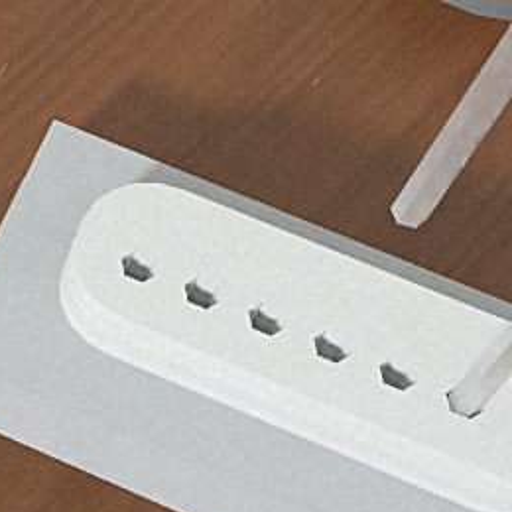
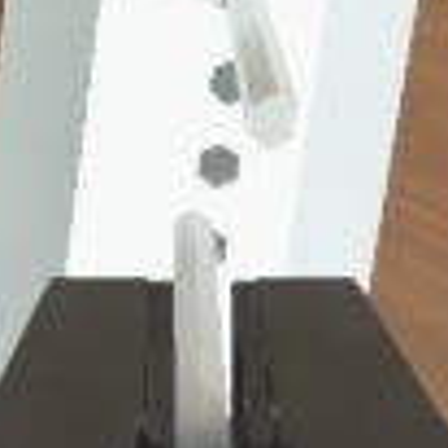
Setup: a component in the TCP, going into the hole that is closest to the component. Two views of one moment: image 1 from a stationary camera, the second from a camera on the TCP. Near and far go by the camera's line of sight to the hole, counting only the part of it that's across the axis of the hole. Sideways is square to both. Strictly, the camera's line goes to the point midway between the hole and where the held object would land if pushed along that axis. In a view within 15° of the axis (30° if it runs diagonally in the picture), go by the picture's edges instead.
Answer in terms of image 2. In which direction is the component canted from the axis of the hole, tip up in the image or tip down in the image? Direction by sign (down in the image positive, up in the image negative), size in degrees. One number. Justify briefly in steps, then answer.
Tip at (193, 229)
50 mm back along its center line: (201, 421)
If it were straight, that would be at (201, 421)
The difference has a component of 0.0 px down in the image
At about 15.39 px/mm, that's 0.0 / 15.39 = 0.0 mm
Its tail end leans asin(0.0 / 50) = 0° that way
So: 0
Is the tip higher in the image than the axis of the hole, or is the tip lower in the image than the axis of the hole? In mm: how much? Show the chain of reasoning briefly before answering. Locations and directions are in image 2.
Tip at (193, 229), hole at (218, 166)
Gap along the axis ≈ 23.2 mm
Pushed straight in, it lands at (190, 171)
Its miss has a component of 4.6 px down in the image
Scale that way ≈ 10.43 px/mm
Offset = 4.6 / 10.43 = 0.4 mm
So: 0.4 mm lower
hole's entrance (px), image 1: (332, 346)
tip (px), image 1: (408, 214)
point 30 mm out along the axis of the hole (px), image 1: (434, 198)
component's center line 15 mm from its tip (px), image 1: (466, 127)
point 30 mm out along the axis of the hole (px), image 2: (226, 244)
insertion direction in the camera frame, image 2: [0.00, -0.28, 0.96]
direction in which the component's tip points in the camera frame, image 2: [0.00, -0.28, 0.96]
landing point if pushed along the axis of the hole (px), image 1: (332, 326)
